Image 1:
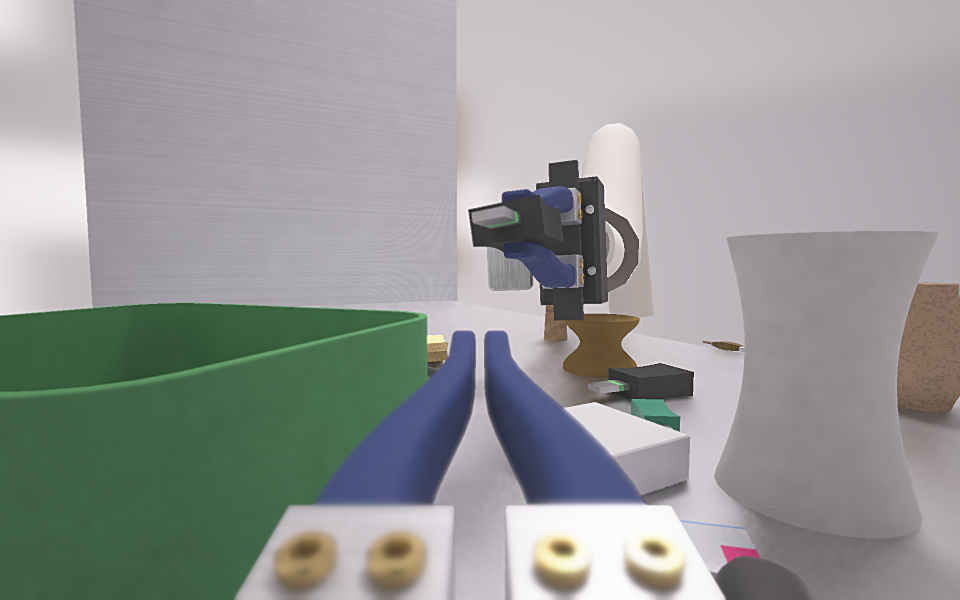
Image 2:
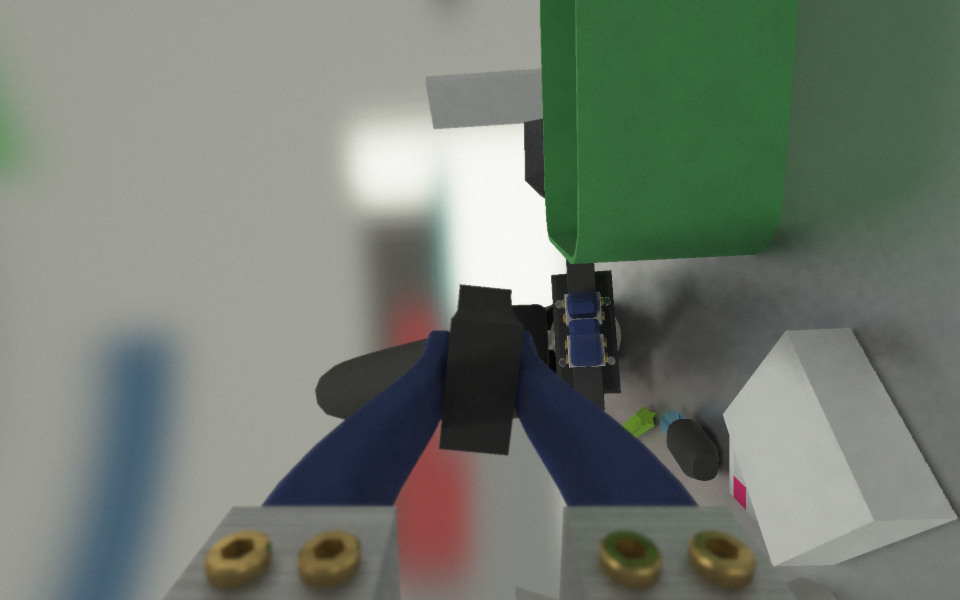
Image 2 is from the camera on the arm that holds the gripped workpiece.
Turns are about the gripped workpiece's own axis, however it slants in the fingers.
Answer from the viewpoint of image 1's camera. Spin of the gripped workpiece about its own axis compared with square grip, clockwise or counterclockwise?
Counterclockwise
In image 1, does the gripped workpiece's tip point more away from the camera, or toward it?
Toward
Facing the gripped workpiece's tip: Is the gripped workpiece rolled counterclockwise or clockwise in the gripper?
Counterclockwise
